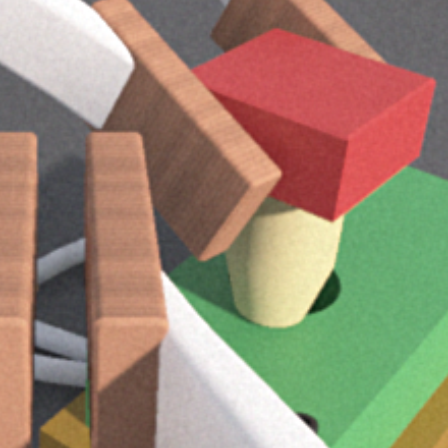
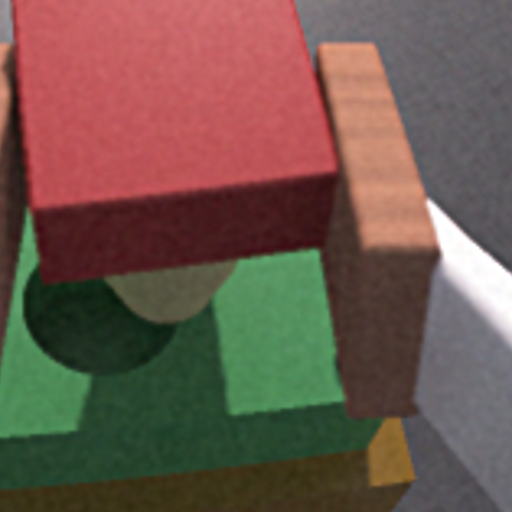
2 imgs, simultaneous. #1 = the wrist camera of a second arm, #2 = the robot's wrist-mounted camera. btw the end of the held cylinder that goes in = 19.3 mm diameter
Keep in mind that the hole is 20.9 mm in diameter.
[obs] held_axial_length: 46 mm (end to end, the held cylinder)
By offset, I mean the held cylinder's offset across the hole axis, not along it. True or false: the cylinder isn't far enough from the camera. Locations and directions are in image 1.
True
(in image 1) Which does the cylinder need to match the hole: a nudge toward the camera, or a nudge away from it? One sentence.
It needs a nudge away from the camera.
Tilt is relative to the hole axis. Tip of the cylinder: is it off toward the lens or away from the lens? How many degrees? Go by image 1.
Toward the lens, 3.7°
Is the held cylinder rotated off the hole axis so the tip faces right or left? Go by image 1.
left
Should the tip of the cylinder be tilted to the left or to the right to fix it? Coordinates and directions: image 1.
The tip should be tilted to the right.
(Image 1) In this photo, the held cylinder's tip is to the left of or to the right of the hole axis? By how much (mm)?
left, 2.0 mm
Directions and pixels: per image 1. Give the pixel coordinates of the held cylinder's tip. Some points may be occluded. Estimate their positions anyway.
(269, 305)
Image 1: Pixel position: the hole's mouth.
(284, 280)
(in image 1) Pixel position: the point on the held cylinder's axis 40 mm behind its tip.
(303, 107)
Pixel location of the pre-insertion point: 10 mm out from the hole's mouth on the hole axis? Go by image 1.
(289, 236)
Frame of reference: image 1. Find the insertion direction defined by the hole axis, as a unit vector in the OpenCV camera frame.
[0.00, 0.87, 0.49]
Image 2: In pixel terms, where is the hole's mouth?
(101, 304)
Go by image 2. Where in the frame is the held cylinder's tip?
(166, 280)
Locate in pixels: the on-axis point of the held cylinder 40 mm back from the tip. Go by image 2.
(165, 102)
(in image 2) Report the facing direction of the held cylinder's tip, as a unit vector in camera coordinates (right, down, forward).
[0.00, 0.64, 0.77]
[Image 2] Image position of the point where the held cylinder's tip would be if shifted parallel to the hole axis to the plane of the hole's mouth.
(166, 283)
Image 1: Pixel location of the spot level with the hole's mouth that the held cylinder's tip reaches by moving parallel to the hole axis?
(269, 308)
